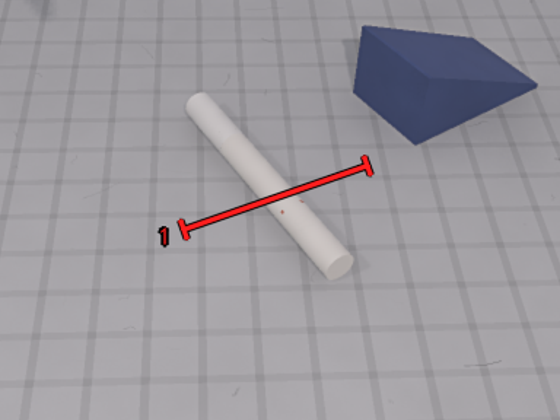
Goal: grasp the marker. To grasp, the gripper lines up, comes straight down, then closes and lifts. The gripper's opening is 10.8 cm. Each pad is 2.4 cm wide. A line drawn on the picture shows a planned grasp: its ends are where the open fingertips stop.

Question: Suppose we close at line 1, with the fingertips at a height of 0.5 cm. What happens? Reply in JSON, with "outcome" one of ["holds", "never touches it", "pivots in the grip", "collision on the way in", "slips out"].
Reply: {"outcome": "holds"}
